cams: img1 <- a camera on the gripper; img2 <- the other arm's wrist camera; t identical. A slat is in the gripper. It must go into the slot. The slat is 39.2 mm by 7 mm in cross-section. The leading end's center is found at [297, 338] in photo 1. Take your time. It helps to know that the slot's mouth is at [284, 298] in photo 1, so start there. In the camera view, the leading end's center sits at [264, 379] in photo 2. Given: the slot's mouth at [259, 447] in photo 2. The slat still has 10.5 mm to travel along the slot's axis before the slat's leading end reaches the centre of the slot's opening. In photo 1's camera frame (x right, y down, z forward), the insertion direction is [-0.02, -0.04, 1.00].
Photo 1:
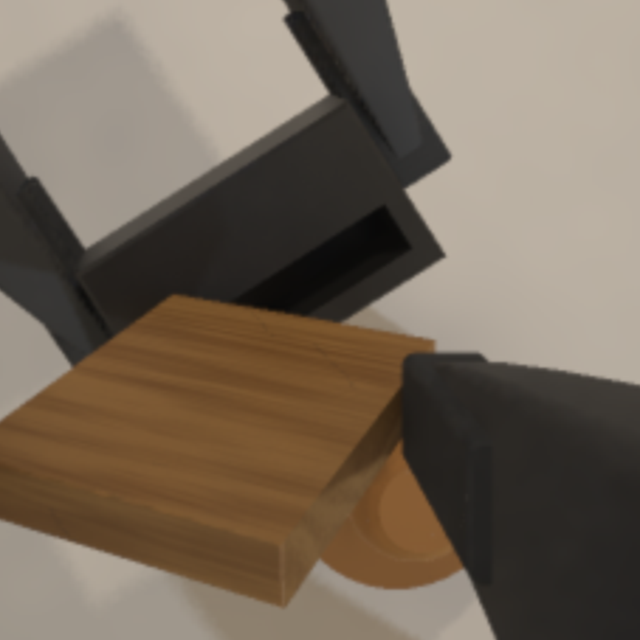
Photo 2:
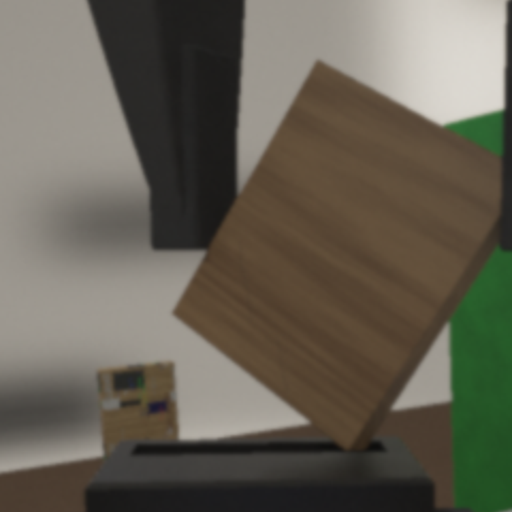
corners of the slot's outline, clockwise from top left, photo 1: [155, 349], [384, 203], [413, 248], [184, 393]
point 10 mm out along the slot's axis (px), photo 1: [290, 314]
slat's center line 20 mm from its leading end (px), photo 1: [231, 403]
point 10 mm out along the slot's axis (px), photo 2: [258, 385]
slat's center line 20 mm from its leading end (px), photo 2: [328, 274]
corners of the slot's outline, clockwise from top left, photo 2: [136, 444], [380, 440], [387, 451], [129, 455]
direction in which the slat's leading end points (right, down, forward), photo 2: [-0.51, 0.84, 0.19]
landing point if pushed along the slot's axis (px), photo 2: [264, 443]
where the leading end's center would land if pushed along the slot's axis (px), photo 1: [290, 320]
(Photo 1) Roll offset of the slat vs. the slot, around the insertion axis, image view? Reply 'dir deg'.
cw 32
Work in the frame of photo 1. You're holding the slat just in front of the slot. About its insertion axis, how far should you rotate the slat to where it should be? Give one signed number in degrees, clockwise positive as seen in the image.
-32°
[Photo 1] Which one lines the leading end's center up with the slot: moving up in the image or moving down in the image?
up
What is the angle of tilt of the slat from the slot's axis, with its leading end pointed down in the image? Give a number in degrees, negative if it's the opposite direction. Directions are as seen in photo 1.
-10
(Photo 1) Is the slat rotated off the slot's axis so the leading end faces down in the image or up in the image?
up
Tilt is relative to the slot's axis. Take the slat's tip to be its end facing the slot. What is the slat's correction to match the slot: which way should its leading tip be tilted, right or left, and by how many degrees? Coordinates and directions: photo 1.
Left, 30 degrees
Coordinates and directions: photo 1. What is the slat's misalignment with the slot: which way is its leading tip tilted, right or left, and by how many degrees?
Right, 30 degrees
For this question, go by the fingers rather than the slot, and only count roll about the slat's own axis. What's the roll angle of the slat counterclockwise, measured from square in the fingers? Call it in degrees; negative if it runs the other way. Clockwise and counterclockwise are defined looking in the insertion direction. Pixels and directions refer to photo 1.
3
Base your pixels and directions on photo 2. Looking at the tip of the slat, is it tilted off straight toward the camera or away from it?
Away
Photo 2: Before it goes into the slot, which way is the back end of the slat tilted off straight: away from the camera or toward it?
The back end is tilted 8° toward the camera.
